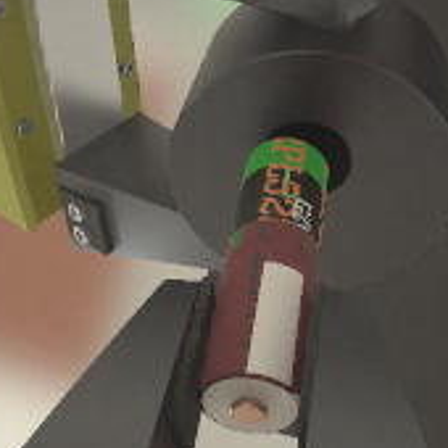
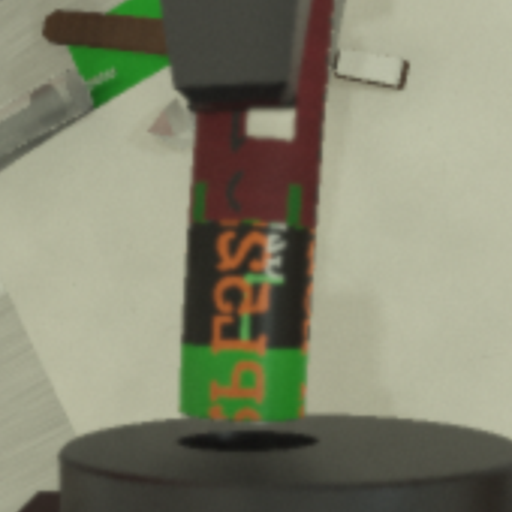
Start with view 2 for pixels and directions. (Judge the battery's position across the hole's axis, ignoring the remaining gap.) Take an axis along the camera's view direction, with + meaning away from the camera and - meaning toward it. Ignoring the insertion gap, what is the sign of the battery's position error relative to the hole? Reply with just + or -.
-
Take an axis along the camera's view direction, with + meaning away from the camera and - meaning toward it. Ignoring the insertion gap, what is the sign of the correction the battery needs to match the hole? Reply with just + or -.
+
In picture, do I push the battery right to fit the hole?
Yes
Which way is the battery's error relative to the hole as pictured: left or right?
Left
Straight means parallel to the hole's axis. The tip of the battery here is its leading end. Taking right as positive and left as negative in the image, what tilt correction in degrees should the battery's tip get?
2.6°
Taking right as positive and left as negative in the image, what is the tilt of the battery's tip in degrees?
-2.6°
